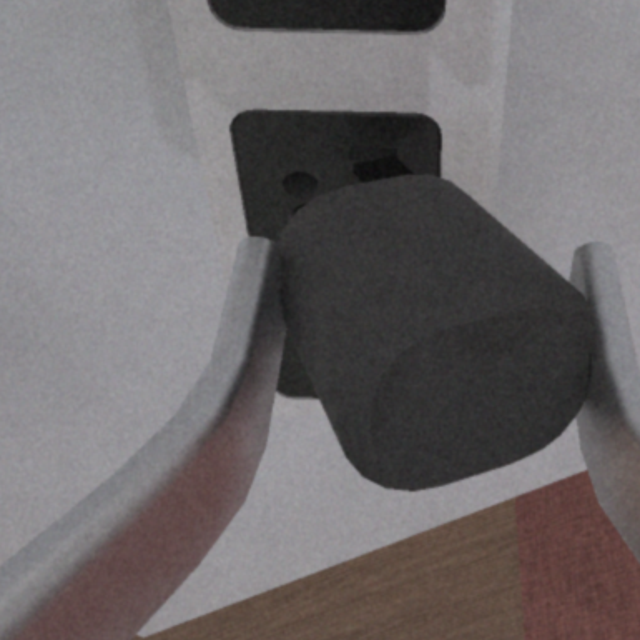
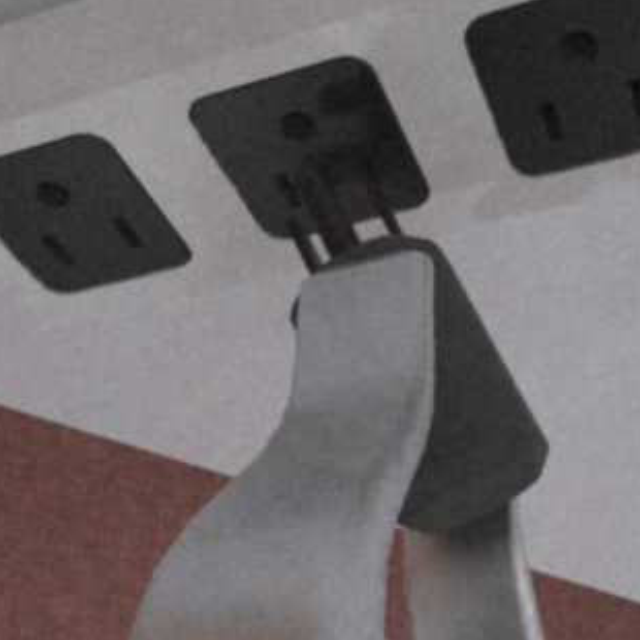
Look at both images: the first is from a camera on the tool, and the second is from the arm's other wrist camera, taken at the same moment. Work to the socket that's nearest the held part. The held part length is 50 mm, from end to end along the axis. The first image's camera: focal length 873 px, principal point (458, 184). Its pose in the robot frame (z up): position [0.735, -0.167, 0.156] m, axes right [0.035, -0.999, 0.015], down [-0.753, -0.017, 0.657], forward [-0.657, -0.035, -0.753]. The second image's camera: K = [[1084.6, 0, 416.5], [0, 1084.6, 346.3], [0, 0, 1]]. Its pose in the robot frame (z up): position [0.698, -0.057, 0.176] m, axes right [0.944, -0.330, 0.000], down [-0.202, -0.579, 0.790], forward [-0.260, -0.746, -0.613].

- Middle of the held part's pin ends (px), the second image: (321, 191)
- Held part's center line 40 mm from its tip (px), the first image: (447, 348)
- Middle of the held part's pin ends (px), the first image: (342, 210)
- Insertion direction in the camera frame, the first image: [-0.02, -0.66, 0.75]
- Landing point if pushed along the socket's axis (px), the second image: (324, 159)
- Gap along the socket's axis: 6.8 mm
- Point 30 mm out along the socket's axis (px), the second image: (300, 315)
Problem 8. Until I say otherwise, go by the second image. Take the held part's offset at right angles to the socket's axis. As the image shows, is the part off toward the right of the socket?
Yes
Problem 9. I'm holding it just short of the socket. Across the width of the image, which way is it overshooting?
To the right.
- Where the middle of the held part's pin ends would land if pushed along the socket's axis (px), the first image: (346, 179)
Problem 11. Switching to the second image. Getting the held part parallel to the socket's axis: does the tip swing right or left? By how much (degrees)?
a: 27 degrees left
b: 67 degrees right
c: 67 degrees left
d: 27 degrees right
d
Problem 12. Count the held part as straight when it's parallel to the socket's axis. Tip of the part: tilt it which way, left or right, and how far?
27° to the right
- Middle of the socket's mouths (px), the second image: (313, 156)
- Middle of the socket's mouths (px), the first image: (340, 186)
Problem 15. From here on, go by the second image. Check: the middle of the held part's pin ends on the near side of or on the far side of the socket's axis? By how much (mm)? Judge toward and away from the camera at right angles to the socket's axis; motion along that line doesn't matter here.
Far side, 0.4 mm
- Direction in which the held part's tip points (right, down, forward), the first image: [-0.39, -0.33, 0.86]
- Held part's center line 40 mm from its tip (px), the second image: (444, 433)
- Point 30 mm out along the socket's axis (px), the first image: (319, 344)
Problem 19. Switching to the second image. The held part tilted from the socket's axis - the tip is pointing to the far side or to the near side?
Near side
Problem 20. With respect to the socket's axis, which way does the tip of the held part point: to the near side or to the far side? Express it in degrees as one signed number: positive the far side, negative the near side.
-12
